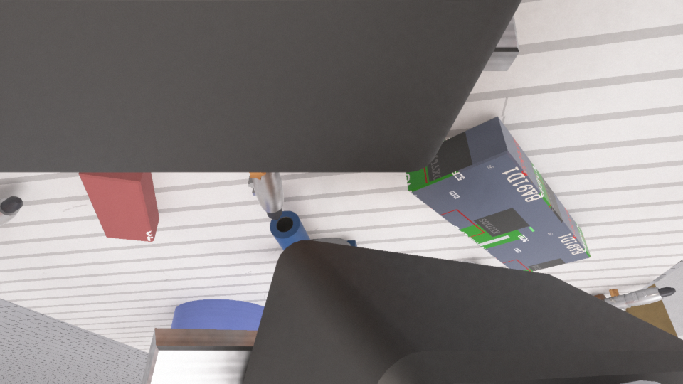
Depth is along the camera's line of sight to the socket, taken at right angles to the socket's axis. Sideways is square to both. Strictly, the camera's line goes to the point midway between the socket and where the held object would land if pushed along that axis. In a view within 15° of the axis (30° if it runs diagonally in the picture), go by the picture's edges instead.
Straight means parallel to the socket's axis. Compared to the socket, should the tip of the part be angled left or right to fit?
Right.
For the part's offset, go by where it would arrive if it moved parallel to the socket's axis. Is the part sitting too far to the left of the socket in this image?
Yes
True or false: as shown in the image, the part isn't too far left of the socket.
False
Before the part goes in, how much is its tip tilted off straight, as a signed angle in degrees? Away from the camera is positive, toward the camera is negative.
-2.0°
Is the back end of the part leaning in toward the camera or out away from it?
away
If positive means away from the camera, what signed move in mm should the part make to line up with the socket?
+1.0 mm
